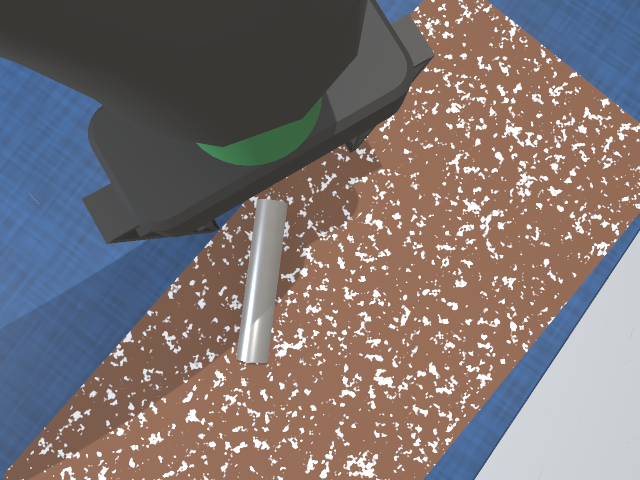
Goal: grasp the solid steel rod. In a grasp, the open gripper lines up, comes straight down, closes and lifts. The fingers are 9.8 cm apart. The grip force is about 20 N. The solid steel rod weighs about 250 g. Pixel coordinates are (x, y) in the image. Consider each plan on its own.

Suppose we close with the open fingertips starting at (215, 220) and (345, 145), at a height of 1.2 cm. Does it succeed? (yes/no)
no

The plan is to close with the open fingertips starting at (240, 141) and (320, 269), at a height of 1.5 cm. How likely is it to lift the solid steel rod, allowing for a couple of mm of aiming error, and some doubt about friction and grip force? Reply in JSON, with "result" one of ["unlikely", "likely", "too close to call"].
{"result": "unlikely"}

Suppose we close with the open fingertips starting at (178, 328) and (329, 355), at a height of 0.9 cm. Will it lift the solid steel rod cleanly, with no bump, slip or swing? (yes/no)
yes
